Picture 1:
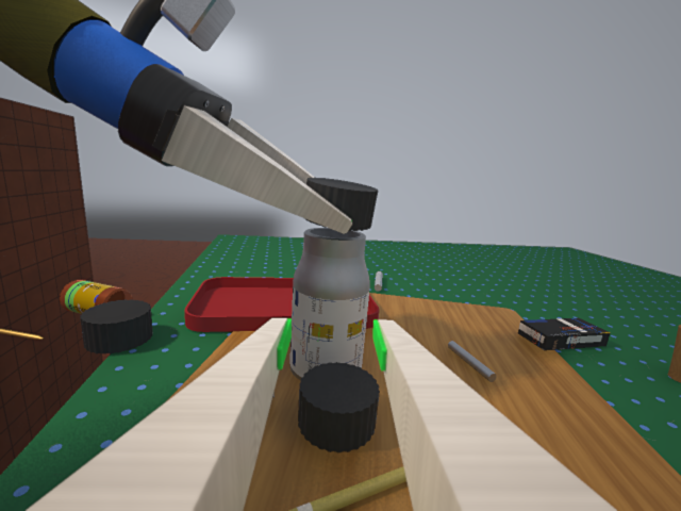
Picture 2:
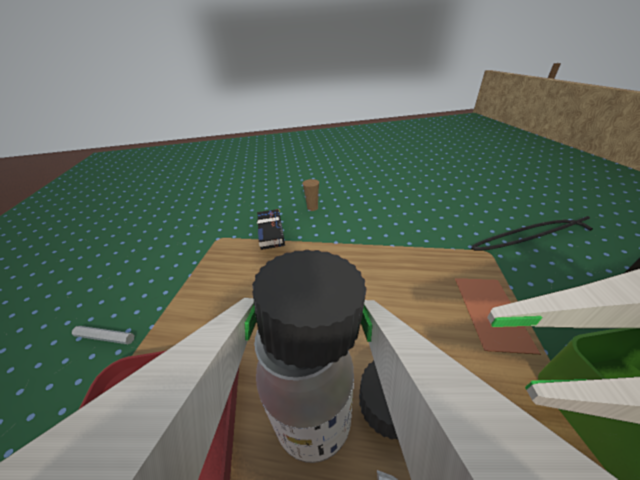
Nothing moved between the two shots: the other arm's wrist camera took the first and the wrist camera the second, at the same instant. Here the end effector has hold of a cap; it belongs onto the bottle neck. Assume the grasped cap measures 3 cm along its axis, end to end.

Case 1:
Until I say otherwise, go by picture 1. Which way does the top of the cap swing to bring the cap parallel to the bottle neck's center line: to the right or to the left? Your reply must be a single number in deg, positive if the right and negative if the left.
-5
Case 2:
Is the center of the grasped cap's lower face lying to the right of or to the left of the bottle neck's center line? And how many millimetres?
0.9 mm right
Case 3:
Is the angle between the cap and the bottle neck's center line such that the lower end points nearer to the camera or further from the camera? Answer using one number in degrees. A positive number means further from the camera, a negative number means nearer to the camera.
5
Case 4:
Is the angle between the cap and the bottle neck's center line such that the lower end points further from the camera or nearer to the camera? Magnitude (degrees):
5 degrees further
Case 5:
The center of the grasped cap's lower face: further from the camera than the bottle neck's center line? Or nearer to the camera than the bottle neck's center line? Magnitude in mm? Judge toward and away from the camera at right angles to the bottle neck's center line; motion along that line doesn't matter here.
6.8 mm nearer
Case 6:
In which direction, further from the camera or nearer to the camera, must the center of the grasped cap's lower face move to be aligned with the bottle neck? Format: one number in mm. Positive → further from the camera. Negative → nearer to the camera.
6.8
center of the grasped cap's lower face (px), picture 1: x=337, y=220
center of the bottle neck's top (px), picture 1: x=335, y=232
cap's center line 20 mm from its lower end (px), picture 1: x=340, y=196
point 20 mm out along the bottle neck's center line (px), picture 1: x=336, y=209
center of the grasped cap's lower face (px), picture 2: x=308, y=321
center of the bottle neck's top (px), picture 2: x=298, y=334
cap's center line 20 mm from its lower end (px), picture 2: x=309, y=296
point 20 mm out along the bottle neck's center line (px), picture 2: x=295, y=313
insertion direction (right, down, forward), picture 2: [0.06, 0.78, 0.63]
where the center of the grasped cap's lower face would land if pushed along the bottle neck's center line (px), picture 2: x=310, y=332
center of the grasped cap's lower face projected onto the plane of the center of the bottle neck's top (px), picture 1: x=336, y=234
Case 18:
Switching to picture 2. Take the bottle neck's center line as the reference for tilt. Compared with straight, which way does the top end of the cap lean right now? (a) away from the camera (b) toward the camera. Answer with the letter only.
a
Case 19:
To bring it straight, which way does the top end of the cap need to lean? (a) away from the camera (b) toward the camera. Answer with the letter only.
b
